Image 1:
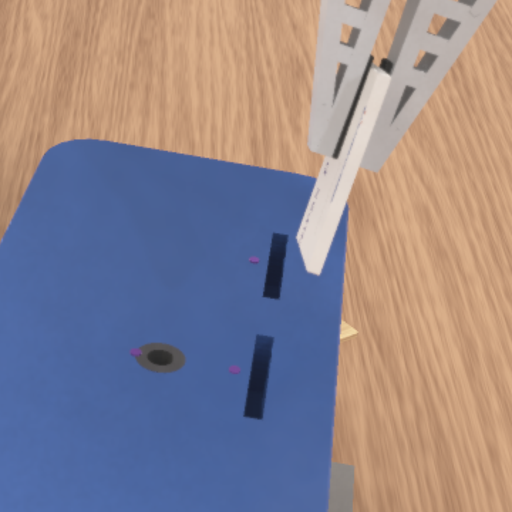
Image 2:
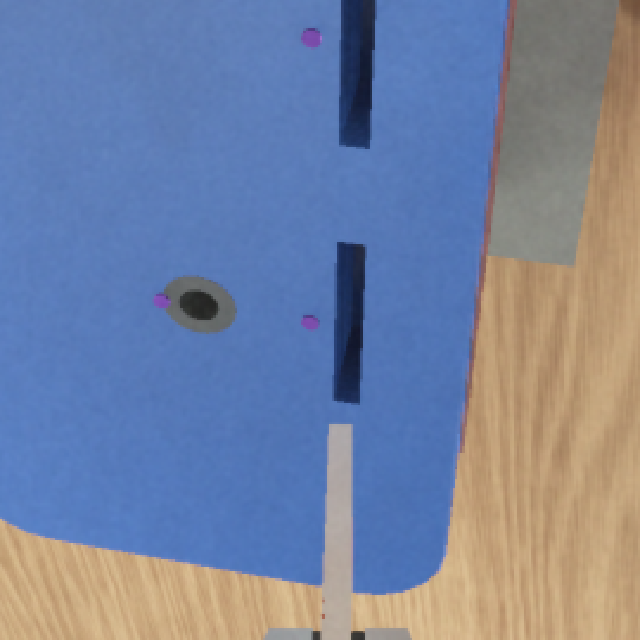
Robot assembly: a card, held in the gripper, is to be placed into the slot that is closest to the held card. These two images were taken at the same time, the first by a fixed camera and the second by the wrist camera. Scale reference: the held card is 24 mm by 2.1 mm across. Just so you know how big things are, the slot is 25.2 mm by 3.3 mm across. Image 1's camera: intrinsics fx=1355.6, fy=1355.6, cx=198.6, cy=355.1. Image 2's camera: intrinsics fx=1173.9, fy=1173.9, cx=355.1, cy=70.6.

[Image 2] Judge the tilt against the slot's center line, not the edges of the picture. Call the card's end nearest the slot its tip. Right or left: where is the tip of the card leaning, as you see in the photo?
left
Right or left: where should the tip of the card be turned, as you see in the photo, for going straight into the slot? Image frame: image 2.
right
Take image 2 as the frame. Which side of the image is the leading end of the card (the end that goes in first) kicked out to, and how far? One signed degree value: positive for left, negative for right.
7°
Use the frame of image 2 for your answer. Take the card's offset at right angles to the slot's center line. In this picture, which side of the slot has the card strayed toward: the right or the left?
It has strayed toward the right.
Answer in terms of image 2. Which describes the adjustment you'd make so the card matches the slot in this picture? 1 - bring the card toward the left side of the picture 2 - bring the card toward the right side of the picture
1
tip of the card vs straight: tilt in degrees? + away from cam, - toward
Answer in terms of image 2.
+20°
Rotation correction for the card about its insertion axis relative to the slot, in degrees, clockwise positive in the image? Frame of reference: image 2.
+3
